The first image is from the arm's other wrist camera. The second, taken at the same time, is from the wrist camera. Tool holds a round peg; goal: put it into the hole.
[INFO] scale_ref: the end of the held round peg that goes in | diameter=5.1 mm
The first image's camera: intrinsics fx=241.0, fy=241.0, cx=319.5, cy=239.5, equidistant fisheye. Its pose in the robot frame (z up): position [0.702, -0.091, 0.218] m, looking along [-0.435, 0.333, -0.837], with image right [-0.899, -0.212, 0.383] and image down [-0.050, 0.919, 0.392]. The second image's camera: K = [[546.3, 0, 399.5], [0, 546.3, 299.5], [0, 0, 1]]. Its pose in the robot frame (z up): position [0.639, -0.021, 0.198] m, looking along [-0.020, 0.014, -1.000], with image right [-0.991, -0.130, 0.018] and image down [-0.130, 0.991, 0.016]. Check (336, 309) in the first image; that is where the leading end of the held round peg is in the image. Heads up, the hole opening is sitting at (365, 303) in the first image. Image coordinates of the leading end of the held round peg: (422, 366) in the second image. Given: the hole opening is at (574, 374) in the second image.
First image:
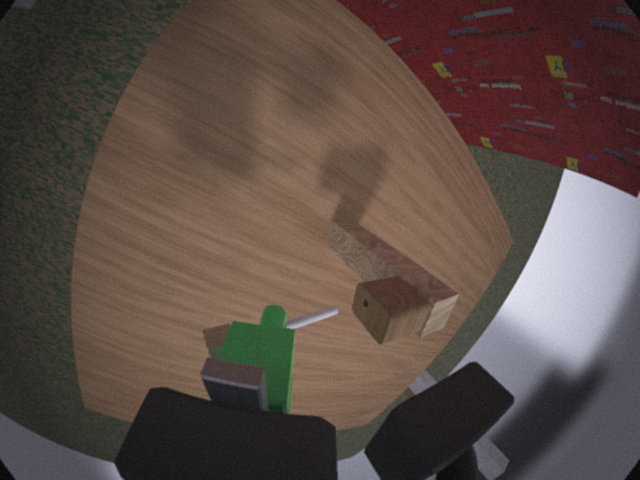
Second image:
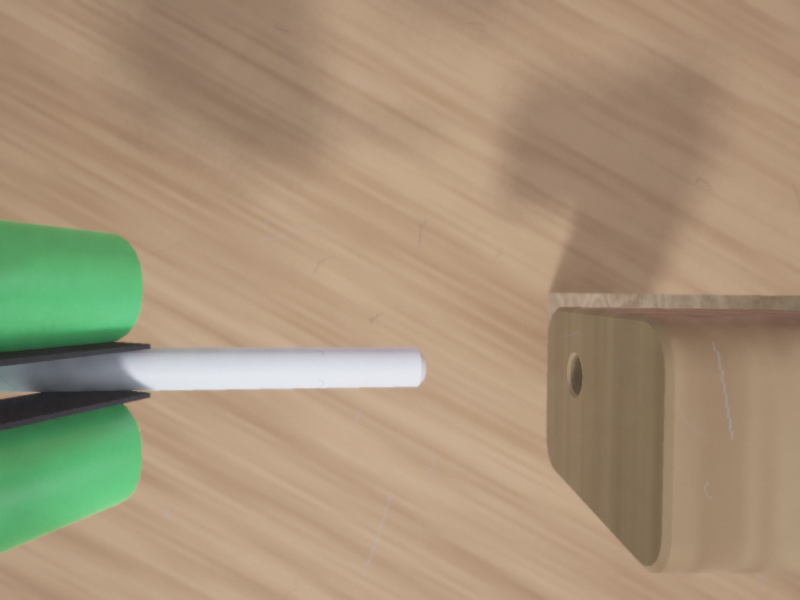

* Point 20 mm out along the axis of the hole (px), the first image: (336, 309)
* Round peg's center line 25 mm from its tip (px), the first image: (298, 322)
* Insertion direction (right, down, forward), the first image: [0.92, -0.06, 0.39]
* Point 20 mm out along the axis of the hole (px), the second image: (427, 373)
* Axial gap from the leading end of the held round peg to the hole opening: 21 mm
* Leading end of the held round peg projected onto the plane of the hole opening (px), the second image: (577, 368)
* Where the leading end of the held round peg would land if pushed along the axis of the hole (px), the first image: (366, 302)

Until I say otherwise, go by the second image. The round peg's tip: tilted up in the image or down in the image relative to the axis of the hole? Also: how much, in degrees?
Up, 1°

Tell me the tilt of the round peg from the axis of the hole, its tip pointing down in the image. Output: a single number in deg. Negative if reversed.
-1

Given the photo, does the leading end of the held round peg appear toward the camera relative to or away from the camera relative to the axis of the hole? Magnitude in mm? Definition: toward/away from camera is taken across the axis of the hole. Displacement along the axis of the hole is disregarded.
Toward, 1 mm

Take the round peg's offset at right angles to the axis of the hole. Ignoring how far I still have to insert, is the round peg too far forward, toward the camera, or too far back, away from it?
It's too far forward.

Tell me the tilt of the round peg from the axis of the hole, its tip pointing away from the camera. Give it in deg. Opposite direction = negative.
11

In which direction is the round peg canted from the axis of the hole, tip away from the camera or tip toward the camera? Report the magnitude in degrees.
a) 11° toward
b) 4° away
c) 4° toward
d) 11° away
d

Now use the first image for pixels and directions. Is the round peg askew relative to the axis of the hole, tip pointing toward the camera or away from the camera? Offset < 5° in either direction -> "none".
Away

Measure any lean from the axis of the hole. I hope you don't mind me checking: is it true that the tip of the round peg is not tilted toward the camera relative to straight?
Yes
